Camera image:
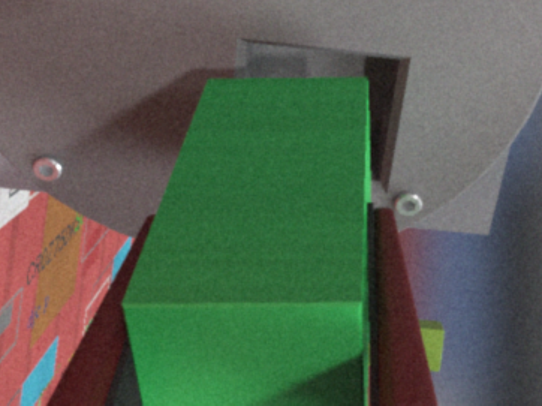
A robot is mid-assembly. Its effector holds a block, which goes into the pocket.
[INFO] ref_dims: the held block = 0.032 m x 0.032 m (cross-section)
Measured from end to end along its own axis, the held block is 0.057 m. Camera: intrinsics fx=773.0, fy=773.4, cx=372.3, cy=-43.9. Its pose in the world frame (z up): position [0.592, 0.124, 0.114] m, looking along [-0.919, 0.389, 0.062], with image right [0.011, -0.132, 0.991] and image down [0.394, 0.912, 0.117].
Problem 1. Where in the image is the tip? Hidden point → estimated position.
[292, 142]

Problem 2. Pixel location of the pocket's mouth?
[315, 120]

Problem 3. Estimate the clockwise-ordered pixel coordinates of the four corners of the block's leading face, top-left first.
[210, 79], [365, 77], [369, 201], [225, 203]

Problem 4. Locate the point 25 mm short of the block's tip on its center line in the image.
[278, 228]

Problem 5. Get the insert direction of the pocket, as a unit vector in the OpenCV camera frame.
[-0.01, -0.39, 0.92]

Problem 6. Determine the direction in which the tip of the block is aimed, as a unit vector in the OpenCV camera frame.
[0.01, -0.39, 0.92]

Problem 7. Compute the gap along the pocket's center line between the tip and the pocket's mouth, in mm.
10.2

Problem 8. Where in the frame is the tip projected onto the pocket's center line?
[312, 148]

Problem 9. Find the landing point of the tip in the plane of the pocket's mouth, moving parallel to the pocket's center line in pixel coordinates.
[296, 114]

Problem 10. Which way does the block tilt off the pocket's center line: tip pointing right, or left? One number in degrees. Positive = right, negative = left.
1

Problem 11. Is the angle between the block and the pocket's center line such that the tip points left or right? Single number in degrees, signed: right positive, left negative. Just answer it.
1

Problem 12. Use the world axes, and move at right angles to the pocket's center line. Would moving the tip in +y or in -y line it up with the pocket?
+y

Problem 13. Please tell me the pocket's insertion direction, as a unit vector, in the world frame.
[-1.00, 0.00, 0.00]

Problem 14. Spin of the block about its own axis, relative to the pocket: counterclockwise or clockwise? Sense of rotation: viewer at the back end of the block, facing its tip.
counterclockwise

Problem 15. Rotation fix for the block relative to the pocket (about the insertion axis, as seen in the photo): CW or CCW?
CW

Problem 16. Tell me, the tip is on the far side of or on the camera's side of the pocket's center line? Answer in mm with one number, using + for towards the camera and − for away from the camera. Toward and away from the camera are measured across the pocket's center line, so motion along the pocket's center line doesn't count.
1.0

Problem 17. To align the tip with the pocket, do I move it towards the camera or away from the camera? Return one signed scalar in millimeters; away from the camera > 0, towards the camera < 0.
1.0

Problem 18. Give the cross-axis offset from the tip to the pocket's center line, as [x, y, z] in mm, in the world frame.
[0.0, 1.0, 4.3]

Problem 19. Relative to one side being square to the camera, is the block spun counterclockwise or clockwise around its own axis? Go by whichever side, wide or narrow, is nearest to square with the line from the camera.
counterclockwise

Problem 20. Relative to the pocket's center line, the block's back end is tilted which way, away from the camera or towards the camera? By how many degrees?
0°
